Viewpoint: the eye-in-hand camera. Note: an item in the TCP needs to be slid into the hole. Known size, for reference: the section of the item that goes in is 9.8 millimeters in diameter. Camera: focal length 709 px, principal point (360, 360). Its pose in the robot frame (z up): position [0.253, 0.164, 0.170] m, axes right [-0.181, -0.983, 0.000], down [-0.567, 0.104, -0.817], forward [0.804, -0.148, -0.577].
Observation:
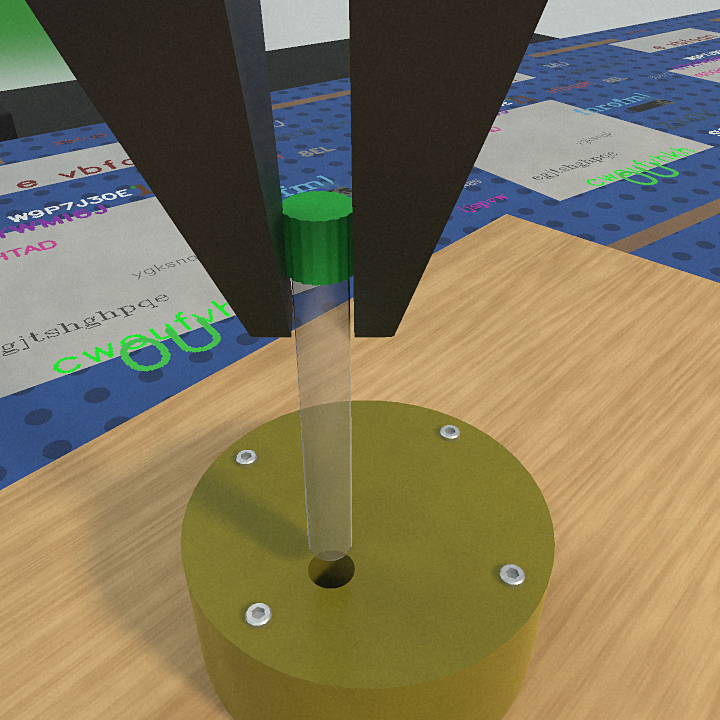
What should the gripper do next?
It's lined up and straight, so push it straight in.

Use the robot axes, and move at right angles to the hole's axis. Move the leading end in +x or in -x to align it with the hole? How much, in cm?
0.0 cm

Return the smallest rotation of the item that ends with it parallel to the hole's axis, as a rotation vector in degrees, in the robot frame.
[0, 0, 0]

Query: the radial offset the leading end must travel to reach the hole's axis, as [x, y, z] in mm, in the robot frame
[0.4, -0.1, 0.0]

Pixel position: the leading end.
(330, 545)

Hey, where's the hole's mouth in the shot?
(331, 568)

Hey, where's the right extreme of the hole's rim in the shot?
(354, 567)

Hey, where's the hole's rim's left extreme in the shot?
(307, 570)

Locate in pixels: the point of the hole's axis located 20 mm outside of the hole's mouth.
(329, 508)

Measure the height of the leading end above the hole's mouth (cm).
0.9 cm

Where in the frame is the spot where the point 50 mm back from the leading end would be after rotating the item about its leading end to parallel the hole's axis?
(323, 361)

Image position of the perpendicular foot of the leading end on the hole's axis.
(330, 543)

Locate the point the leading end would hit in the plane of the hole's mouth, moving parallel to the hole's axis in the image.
(331, 570)

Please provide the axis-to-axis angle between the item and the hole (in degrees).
0°
